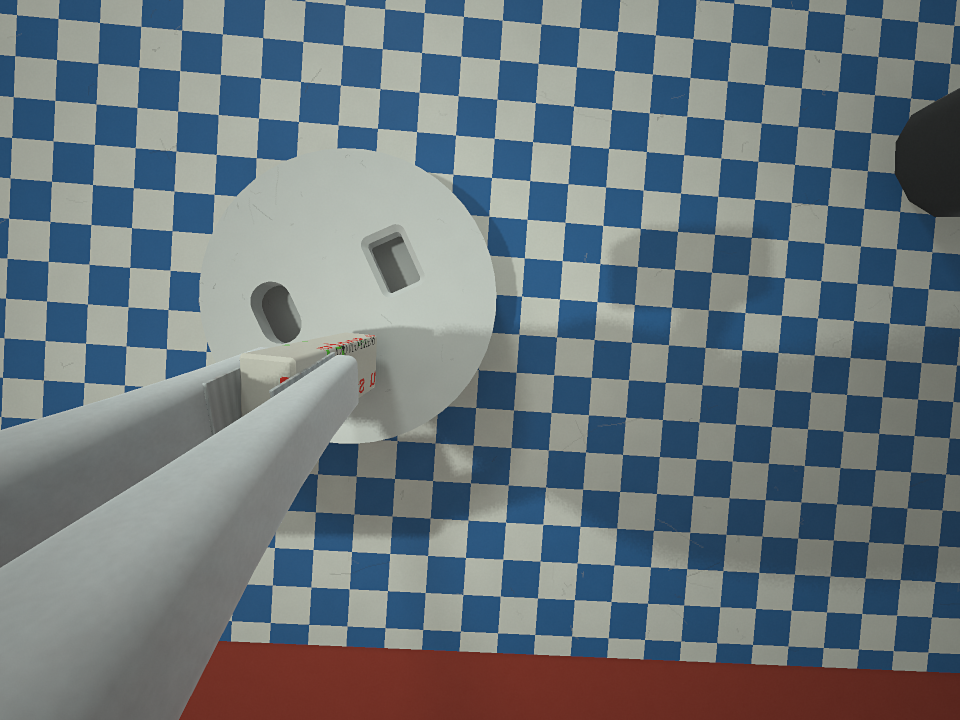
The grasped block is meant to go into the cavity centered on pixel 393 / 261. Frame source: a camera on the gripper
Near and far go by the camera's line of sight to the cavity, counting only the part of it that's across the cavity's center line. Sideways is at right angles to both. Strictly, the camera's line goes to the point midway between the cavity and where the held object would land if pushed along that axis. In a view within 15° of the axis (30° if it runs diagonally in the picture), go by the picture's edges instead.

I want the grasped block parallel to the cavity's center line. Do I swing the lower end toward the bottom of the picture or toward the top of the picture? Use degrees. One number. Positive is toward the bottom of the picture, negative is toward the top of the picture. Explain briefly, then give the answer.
Lower end at [360, 360]
50 mm back along its center line: [266, 400]
If it were straight, that would be at [283, 366]
The difference has a component of 38.8 px toward the bottom of the picture
At about 4.77 px/mm, that's 38.8 / 4.77 = 8.1 mm
Its back end leans asin(8.1 / 50) = 9° that way, so its lower end points toward the top of the picture
So: +9

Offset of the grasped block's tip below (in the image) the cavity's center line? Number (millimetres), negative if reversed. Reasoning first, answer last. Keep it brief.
Lower end at [360, 360], cavity at [393, 261]
Gap along the axis ≈ 2.8 mm
Pushed straight in, it lands at [362, 360]
Its miss has a component of 102.9 px toward the bottom of the picture
Scale that way ≈ 2.79 px/mm
Offset = 102.9 / 2.79 = 36.9 mm
So: +36.9

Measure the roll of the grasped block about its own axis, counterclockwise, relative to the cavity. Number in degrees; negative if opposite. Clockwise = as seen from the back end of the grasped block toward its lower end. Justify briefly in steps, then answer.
Across its lower end, its midline runs from [359, 383] to [360, 336]
Matched to the cavity, that would run from [371, 381] to [348, 338]
So it's rolled about 29° clockwise
So: -29

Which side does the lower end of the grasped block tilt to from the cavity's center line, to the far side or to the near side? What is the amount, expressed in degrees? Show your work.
Lower end at [360, 360]
50 mm back along its center line: [266, 400]
If it were straight, that would be at [283, 366]
The difference has a component of 3.7 px to the far side
At about 4.87 px/mm, that's 3.7 / 4.87 = 0.8 mm
Its back end leans asin(0.8 / 50) = 1° that way, so its lower end points to the near side
So: near side, 1 deg
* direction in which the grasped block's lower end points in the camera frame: [0.05, -0.17, 0.98]
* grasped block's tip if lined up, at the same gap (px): [391, 258]
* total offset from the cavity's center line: 37.2 mm
